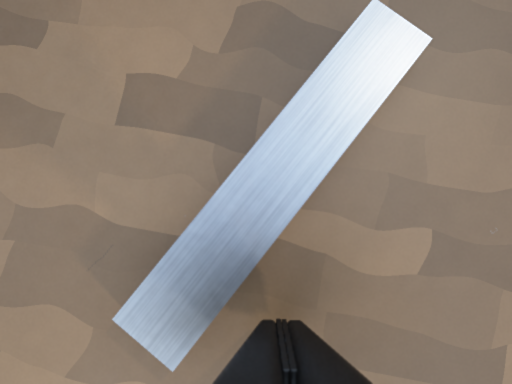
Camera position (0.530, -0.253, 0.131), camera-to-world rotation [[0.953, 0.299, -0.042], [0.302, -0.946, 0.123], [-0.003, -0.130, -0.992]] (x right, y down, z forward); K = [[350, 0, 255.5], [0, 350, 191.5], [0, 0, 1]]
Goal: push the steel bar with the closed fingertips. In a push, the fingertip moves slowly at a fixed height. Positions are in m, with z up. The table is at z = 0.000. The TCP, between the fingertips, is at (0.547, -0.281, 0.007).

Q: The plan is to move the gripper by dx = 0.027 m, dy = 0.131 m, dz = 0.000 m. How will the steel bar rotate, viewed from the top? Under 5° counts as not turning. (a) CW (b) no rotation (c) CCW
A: b
